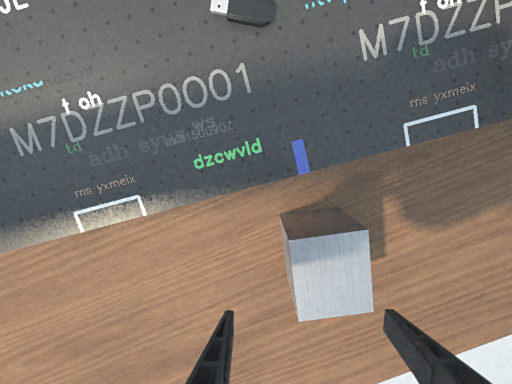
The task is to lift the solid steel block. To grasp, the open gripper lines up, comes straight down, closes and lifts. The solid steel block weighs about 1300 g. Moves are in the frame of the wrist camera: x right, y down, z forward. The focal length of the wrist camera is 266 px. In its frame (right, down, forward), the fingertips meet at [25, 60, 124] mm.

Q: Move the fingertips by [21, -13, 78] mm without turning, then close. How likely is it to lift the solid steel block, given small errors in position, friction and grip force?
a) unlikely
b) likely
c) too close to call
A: b

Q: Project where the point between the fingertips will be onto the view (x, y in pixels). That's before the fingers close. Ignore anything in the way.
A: [315, 253]

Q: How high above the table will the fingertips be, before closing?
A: 24 mm

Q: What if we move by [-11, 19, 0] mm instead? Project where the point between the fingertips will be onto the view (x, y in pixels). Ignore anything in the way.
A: [284, 361]

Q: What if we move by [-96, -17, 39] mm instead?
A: [139, 262]

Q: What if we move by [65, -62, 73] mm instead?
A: [377, 188]

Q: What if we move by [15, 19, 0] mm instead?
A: [340, 361]

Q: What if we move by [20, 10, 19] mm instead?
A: [339, 322]

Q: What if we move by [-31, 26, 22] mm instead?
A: [244, 348]

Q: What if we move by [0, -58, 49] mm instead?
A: [294, 194]

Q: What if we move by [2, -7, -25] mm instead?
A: [328, 333]
